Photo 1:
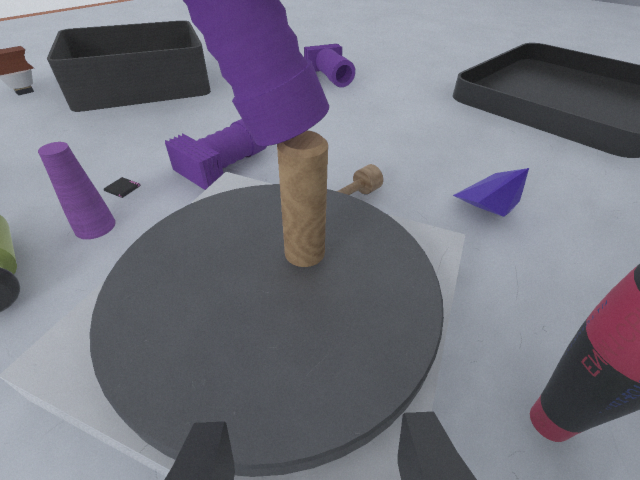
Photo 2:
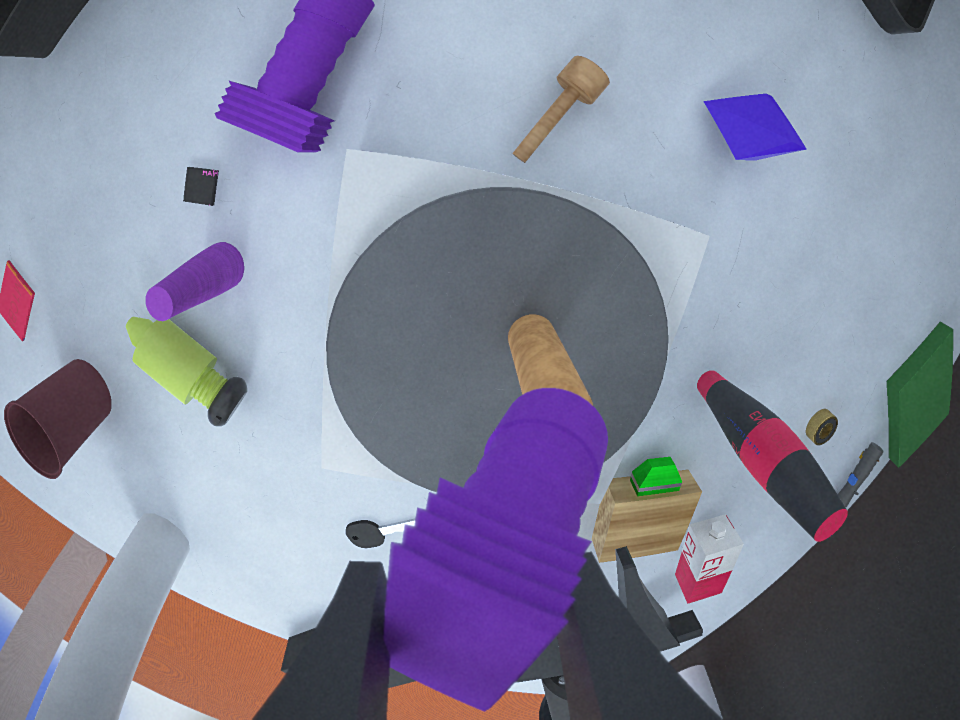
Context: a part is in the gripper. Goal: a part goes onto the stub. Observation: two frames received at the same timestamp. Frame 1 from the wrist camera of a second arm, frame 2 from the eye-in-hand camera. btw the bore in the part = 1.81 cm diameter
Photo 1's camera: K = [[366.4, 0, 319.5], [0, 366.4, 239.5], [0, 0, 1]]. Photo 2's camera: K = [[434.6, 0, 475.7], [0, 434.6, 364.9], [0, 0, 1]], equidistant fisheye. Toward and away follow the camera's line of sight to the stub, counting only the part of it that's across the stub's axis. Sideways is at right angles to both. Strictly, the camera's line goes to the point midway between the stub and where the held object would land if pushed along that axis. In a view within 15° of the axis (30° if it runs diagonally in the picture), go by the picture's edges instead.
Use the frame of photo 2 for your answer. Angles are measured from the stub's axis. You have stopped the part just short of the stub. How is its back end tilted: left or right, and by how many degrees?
Left, 23°

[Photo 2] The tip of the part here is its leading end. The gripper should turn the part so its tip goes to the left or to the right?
So the tip goes to the left.

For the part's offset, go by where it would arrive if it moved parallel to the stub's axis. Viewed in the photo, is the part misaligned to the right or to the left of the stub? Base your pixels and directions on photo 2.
Left

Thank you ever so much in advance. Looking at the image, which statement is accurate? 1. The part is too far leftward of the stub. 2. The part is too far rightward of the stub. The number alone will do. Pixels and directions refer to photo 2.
1

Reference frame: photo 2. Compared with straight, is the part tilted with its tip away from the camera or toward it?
It's tilted with its tip away from the camera.

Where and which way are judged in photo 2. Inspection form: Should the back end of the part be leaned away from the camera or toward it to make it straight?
The back end should be leaned 11° away from the camera.
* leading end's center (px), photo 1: (291, 124)
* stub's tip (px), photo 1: (302, 139)
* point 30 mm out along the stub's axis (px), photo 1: (300, 42)
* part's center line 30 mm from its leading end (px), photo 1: (245, 27)
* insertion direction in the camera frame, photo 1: [-0.01, 0.73, 0.68]
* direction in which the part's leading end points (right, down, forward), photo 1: [0.40, 0.73, 0.56]
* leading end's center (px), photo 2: (555, 435)
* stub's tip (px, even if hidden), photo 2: (563, 418)
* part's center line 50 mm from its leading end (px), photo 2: (480, 592)
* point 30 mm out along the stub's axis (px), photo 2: (592, 497)
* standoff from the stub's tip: 5.7 mm
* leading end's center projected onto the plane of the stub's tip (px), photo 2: (550, 422)
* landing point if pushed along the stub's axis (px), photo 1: (292, 139)

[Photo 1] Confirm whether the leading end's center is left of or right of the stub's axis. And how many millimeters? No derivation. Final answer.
left, 3.4 mm

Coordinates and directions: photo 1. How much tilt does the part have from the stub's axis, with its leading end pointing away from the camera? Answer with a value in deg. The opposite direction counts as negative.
-7

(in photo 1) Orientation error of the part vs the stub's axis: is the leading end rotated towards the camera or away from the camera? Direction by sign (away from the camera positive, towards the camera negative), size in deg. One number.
-7
